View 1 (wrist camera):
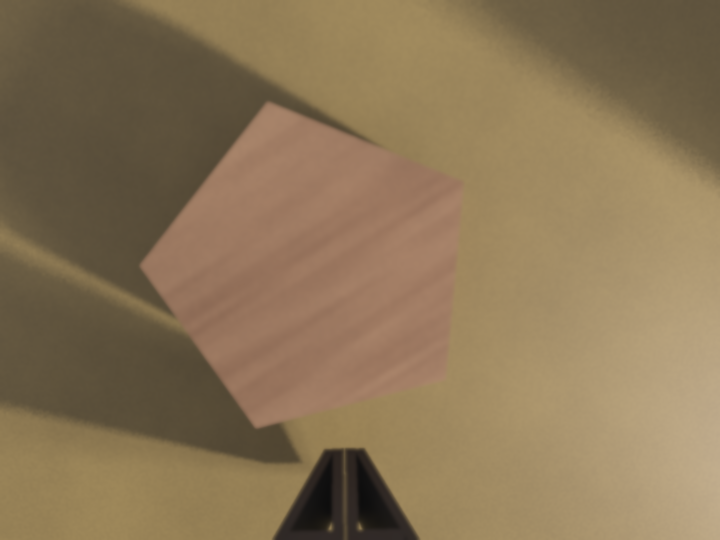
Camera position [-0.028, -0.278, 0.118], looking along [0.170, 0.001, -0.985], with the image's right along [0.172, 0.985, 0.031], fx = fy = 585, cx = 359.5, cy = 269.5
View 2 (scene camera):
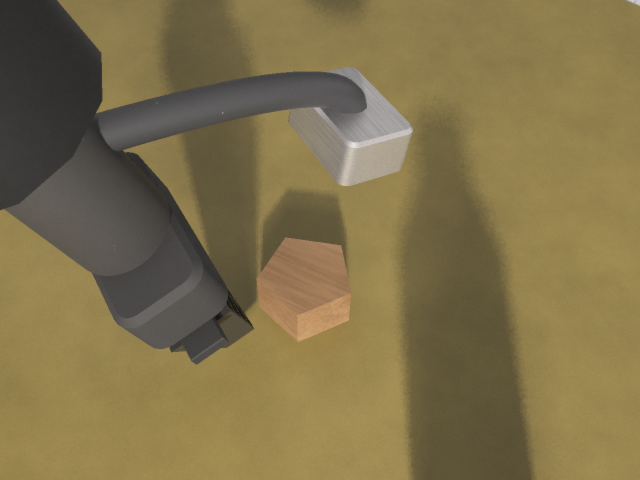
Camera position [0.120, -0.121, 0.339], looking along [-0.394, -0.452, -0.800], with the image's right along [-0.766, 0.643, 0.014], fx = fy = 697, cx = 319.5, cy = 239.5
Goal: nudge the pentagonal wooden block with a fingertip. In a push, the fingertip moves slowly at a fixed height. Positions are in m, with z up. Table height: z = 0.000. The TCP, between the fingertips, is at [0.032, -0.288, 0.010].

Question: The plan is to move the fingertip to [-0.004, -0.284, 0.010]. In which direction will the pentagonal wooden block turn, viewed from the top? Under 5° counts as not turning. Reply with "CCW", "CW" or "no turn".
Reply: no turn
